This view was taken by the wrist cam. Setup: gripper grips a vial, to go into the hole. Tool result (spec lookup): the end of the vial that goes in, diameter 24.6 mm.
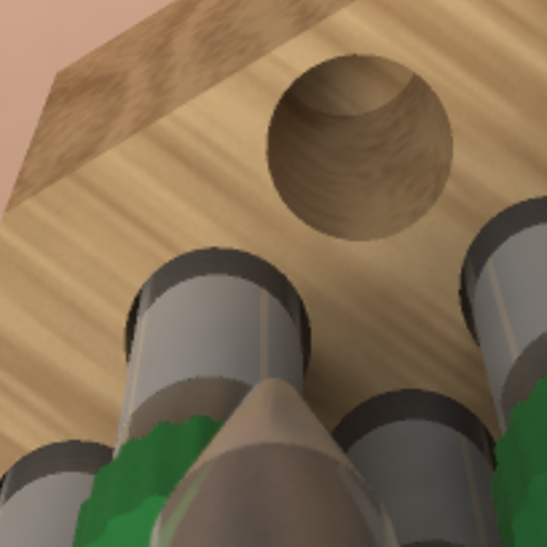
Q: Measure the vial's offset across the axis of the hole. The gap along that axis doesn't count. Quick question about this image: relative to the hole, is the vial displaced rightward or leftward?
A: It's displaced leftward.
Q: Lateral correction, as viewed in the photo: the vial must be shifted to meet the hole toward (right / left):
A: Right
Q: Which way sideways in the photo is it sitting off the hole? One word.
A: left
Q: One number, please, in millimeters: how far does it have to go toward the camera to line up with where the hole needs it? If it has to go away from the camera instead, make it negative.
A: +7.6 mm
